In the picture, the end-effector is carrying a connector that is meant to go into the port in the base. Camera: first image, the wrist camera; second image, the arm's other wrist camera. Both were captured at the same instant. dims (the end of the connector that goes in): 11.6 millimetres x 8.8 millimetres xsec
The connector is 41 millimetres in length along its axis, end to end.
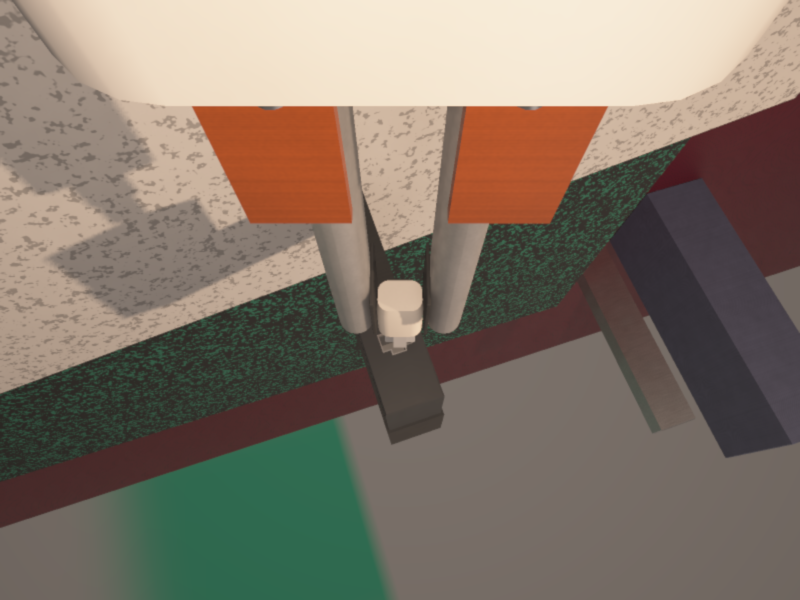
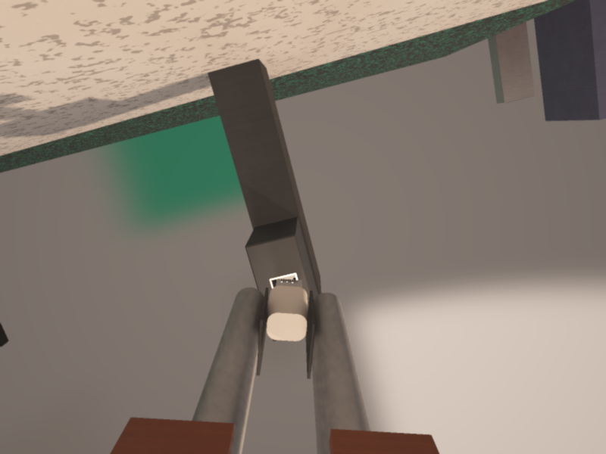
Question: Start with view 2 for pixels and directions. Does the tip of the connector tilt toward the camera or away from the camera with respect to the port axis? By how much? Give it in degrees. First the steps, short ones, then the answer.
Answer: Tip at x=288, y=285
30 mm back along its center line: x=287, y=313
If it were straight, that would be at x=285, y=314
The difference has a component of 0.7 px toward the camera
At about 2.32 px/mm, that's 0.7 / 2.32 = 0.3 mm
Its back end leans asin(0.3 / 30) = 1° that way, so its tip points away from the camera
So: away, 1°

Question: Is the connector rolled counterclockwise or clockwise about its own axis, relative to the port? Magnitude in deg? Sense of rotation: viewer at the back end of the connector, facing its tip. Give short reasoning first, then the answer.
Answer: Across its tip, its midline runs from x=276, y=284 to x=301, y=286
Matched to the port, that would run from x=276, y=288 to x=301, y=282
So it's rolled about 19° clockwise
So: clockwise, 19°

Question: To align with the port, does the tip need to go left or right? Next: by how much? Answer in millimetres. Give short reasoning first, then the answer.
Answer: Tip at x=288, y=285, port at x=284, y=283
Gap along the axis ≈ 3.8 mm
Pushed straight in, it lands at x=289, y=282
Its miss has a component of 4.3 px right
Scale that way ≈ 2.11 px/mm
Offset = 4.3 / 2.11 = 2.0 mm
So: left, 2.0 mm
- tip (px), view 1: x=399, y=334
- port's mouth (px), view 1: x=395, y=339
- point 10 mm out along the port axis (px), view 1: x=394, y=331
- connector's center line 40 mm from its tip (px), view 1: x=399, y=296
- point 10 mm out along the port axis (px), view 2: x=283, y=292
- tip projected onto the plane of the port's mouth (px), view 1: x=400, y=337

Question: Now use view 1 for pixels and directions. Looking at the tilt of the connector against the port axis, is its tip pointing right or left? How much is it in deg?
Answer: left, 2°

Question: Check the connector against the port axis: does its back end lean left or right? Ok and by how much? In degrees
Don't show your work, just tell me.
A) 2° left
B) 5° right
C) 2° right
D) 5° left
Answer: C
